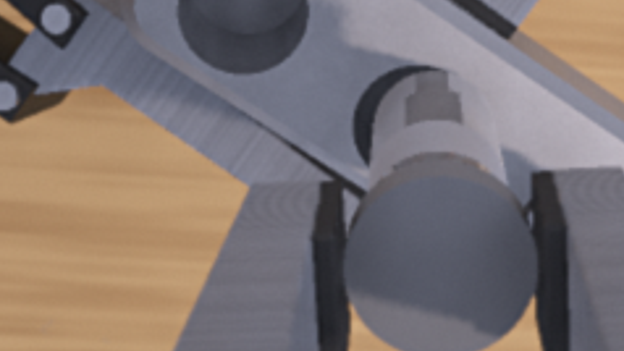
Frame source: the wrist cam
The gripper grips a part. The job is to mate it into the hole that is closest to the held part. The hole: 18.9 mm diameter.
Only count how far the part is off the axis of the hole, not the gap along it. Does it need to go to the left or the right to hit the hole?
left

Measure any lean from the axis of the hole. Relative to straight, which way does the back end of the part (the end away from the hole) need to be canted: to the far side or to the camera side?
Far side

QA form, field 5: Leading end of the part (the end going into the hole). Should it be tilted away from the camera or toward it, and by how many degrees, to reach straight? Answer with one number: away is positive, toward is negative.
-3°

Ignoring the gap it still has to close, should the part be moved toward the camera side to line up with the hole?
Yes

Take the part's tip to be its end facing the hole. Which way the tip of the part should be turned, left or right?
It should be turned to the left.

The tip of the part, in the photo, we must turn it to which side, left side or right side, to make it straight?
left
